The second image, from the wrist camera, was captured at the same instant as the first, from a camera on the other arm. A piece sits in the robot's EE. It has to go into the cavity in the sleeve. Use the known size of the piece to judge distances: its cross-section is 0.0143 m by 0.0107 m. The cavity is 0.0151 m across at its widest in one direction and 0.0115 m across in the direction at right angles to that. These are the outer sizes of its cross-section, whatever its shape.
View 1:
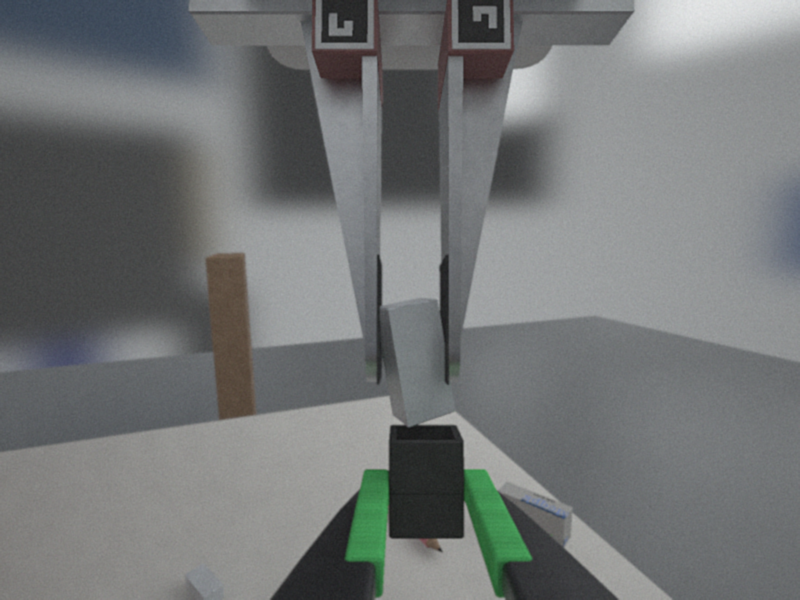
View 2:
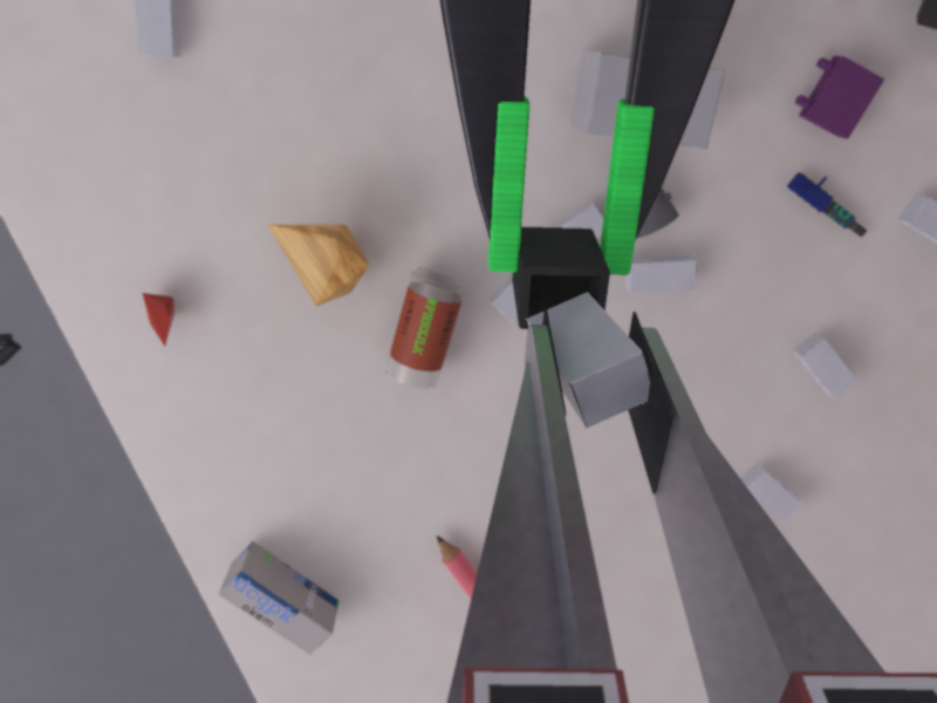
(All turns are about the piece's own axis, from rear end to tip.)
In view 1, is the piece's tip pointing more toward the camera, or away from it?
Away
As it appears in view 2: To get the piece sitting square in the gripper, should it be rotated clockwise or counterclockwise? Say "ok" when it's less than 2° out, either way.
Clockwise
